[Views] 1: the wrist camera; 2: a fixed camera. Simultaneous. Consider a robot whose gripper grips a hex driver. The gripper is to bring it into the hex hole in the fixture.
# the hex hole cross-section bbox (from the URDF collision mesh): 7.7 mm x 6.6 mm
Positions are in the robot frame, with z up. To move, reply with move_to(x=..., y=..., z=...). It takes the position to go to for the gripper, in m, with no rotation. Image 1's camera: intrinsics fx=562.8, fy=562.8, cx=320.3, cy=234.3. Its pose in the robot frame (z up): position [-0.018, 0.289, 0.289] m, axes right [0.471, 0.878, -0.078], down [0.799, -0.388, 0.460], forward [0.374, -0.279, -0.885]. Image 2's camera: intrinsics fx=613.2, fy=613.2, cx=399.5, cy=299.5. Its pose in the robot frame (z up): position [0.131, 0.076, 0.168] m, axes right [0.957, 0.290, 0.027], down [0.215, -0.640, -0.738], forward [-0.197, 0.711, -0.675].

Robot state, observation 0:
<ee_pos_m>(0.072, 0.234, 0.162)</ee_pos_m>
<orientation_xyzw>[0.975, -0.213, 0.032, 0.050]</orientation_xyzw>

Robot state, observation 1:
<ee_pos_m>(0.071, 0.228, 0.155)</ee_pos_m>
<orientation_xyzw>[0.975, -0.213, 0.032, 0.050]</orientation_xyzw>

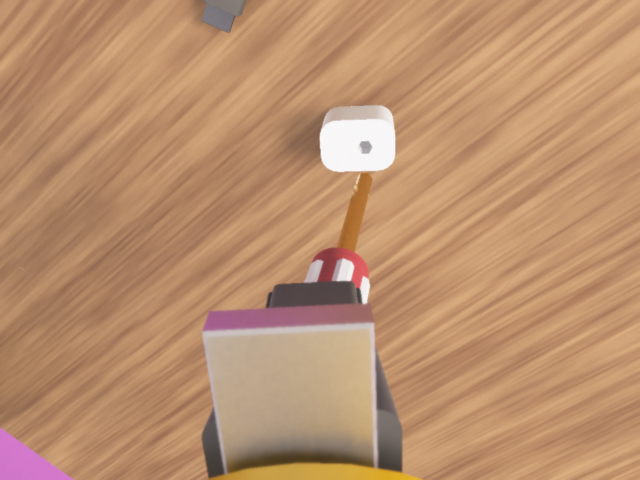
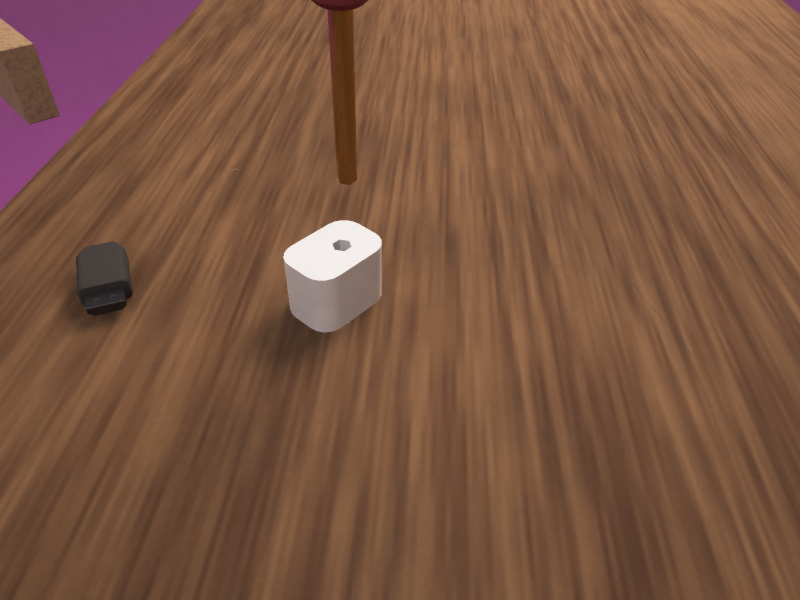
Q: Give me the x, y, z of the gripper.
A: (0.071, 0.228, 0.155)
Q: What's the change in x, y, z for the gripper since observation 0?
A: (-0.001, -0.006, -0.007)
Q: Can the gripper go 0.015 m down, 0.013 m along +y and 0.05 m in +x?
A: move_to(x=0.121, y=0.241, z=0.140)
